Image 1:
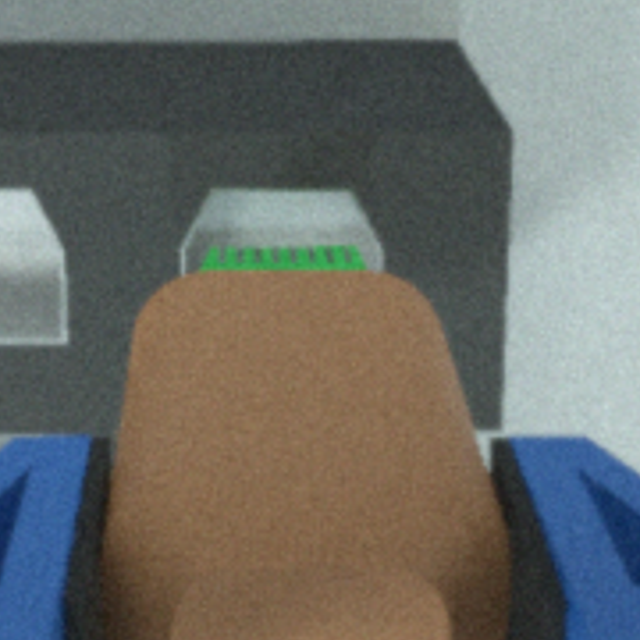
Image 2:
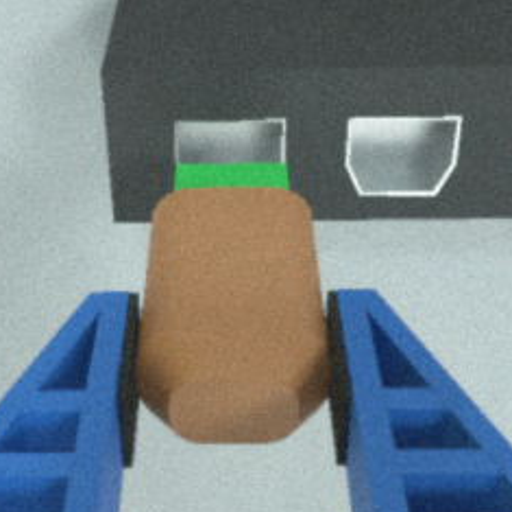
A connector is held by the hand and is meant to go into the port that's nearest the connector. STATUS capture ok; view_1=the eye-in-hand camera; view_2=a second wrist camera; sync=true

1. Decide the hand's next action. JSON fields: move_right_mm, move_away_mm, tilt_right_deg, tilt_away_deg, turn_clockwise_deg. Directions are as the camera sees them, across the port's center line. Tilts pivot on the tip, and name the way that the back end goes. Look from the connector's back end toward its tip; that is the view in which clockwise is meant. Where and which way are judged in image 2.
{"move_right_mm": -0.2, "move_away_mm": 0.1, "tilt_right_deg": 0, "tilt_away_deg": 0, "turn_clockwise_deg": 0}
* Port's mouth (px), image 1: [281, 266]
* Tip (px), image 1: [283, 321]
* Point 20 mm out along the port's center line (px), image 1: [289, 359]
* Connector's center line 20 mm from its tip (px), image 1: [292, 434]
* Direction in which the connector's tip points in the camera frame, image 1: [0.01, -0.24, 0.97]
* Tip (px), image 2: [231, 199]
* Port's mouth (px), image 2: [230, 159]
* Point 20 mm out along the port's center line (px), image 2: [230, 227]
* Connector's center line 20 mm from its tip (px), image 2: [232, 278]
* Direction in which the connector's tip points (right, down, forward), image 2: [0.01, -0.55, 0.84]
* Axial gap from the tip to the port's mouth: 12.4 mm
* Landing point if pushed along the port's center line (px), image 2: [231, 158]
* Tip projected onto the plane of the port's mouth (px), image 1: [278, 267]
